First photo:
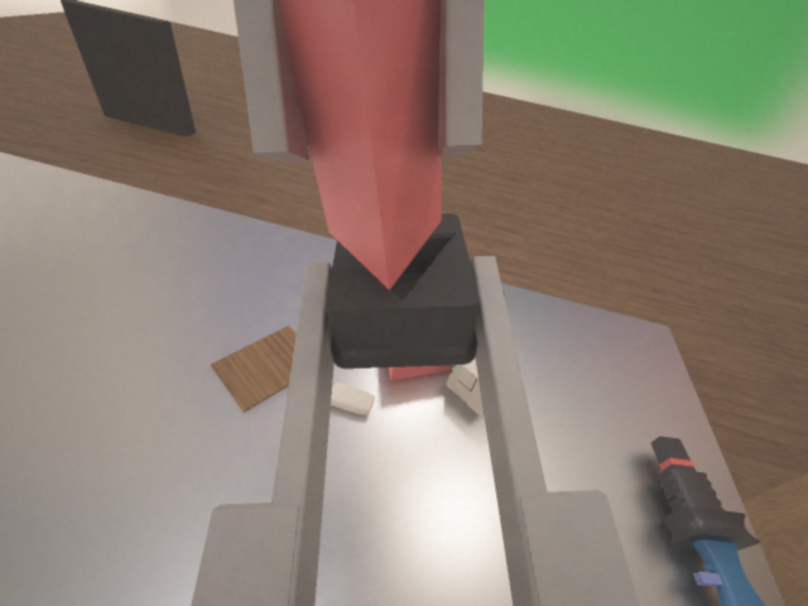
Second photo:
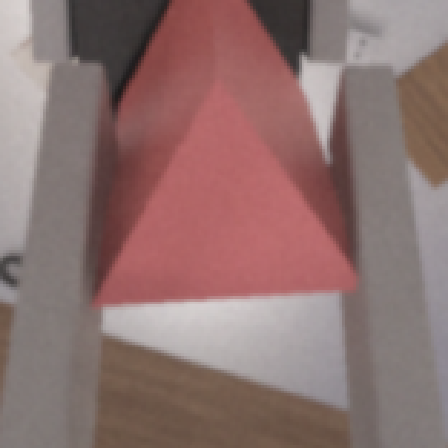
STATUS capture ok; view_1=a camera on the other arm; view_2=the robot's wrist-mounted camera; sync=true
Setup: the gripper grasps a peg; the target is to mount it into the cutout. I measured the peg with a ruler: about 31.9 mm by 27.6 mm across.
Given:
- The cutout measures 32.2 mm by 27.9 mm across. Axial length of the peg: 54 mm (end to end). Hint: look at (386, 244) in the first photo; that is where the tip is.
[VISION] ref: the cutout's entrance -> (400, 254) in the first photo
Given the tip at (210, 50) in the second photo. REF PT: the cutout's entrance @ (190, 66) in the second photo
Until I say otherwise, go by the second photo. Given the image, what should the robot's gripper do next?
Swing the peg's rear end 3° left, pivoting on its tip. Twist it 3° clockwise, as seen from its rear end. Shift the peg 3.3 mm left and 6.1 mm farther from the camera. Then guide it straight in.
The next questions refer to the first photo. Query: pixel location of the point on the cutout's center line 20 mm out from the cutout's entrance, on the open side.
(398, 190)
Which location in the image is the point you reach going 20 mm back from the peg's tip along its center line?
(377, 171)
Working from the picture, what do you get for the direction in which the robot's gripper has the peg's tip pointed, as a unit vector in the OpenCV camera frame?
[0.07, 0.73, 0.68]
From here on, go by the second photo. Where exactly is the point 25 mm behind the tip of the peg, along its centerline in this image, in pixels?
(216, 117)
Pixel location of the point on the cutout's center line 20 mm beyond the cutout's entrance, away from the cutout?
(185, 114)
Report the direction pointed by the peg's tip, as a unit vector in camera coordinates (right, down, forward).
[-0.07, -0.50, 0.86]
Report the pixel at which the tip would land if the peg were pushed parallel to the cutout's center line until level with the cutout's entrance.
(211, 34)
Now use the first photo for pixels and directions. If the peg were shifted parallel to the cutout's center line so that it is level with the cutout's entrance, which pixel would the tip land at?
(387, 267)
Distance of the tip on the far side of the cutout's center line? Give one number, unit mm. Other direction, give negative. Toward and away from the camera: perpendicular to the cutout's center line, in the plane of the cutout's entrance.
-5.8
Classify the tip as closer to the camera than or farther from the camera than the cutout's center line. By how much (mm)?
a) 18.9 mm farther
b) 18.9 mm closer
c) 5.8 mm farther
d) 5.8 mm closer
d
